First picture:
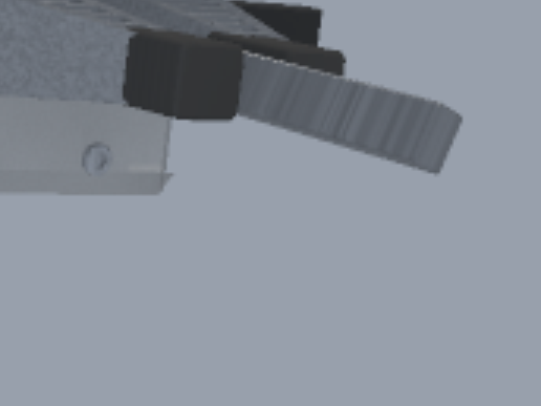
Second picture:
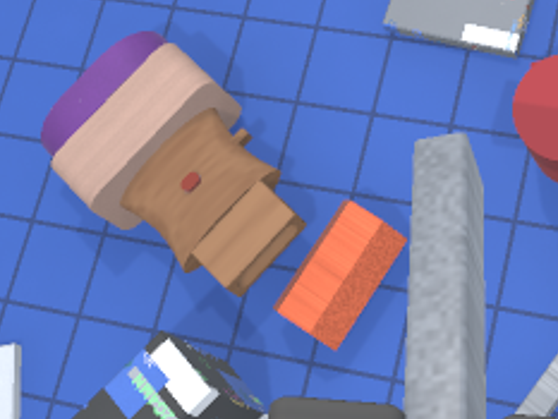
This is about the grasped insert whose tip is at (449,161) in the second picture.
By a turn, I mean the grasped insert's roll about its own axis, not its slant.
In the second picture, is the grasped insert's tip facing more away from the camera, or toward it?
Away
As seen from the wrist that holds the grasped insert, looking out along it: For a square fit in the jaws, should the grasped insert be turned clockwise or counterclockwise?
Clockwise
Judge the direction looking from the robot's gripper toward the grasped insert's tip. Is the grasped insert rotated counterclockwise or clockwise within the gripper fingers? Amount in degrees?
20° counterclockwise
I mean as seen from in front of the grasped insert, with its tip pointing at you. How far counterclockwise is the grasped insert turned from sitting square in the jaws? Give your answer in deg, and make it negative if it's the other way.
-20
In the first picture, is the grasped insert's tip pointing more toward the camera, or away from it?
Toward
